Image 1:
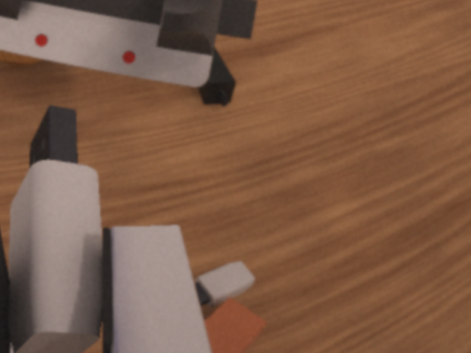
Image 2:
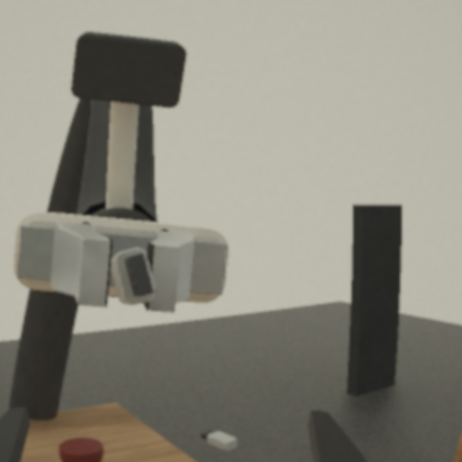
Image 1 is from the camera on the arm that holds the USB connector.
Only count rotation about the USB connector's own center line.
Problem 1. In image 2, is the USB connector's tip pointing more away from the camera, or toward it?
toward
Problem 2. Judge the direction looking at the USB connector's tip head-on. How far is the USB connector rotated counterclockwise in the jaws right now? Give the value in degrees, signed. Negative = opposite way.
19
